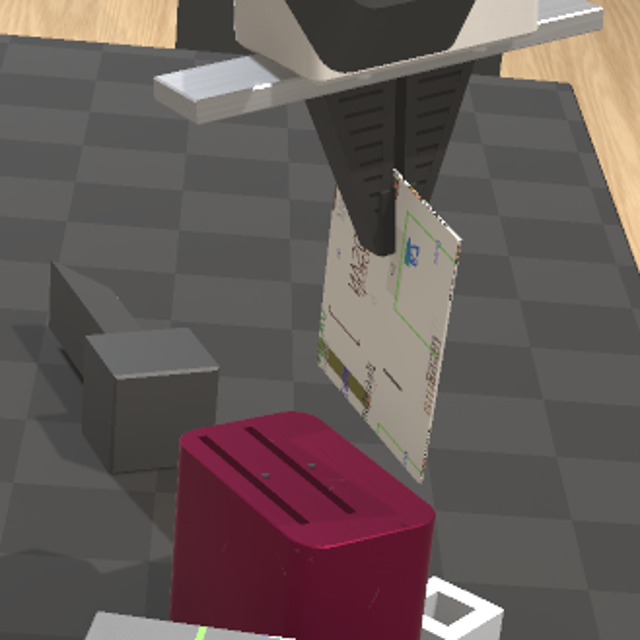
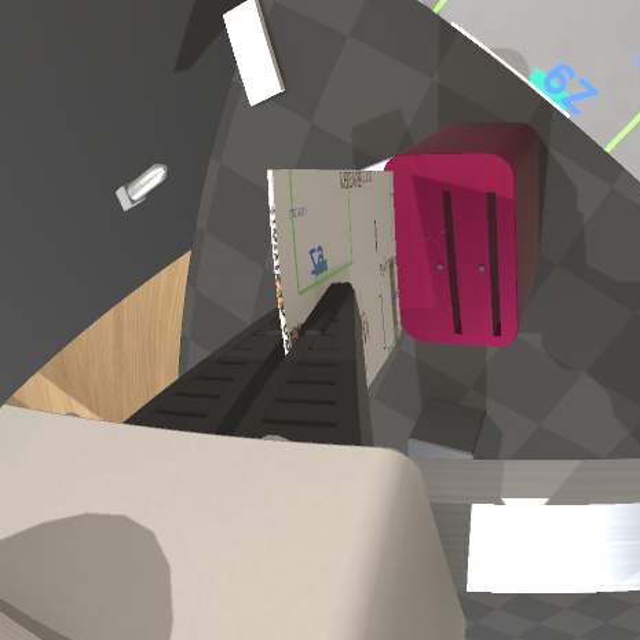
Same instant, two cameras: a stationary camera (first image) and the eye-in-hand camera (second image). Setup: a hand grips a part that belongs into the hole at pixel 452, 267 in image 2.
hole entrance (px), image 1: (298, 468)
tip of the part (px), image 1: (367, 422)
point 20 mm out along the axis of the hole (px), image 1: (304, 405)
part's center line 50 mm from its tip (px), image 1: (385, 285)
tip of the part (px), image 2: (394, 255)
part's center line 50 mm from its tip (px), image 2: (348, 288)
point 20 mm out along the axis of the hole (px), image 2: (435, 293)
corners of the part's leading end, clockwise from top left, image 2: (390, 175), (393, 175), (401, 331), (398, 331)
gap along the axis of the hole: 17.9 mm
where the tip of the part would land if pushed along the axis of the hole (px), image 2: (413, 234)
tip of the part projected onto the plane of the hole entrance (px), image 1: (361, 478)
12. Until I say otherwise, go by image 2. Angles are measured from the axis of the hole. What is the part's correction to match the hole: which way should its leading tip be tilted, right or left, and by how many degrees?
Right, 10 degrees
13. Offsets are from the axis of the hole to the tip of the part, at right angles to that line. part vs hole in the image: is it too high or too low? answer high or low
high
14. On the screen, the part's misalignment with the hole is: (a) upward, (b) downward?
(a) upward
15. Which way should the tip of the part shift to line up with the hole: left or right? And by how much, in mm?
right, 13.4 mm
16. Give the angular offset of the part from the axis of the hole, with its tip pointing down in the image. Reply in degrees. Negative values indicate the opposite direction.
15
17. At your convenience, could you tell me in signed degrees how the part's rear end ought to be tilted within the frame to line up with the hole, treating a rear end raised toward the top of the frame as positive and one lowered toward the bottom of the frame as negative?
-15°
